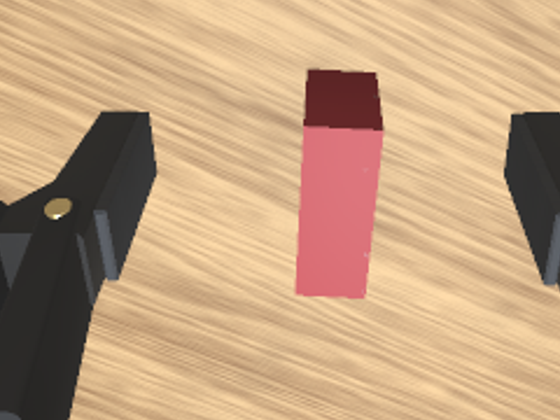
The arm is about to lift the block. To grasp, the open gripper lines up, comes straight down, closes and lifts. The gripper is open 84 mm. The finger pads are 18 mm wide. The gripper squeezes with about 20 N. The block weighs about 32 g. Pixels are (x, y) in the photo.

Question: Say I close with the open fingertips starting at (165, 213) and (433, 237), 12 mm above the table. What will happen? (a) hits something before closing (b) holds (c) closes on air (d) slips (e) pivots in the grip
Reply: b
